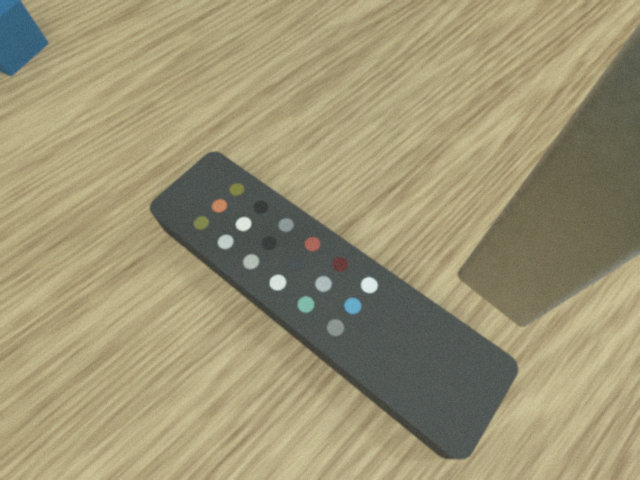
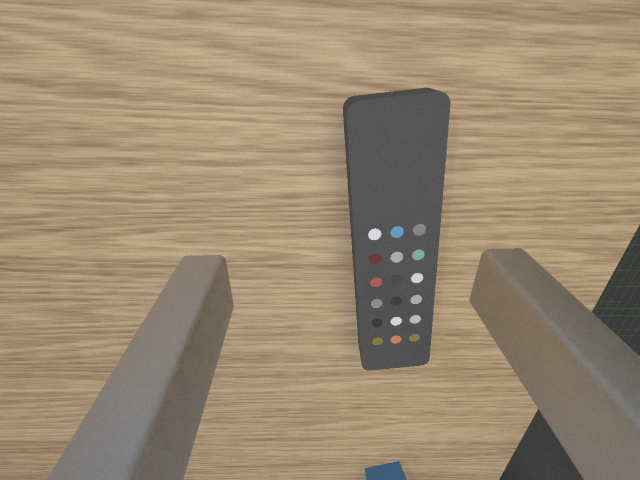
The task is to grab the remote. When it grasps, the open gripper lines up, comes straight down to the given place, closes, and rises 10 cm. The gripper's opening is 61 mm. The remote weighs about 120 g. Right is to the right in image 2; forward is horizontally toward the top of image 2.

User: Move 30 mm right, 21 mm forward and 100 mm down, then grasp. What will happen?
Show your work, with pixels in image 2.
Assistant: Open fingertips: (329, 120) and (456, 118)
Their height above the table: 9 mm
Way in: clear.
The fingers overlap it by 10 mm from their tips.
Width at the pads: 47 mm
Once gripped, the pads press on it head-on.
Weight: about 120 g
Center of mass: (393, 254), 76 mm horizontally from the middle of where it's gripped
The pads can hold that.
Answer: It's held firmly, and lifts cleanly.
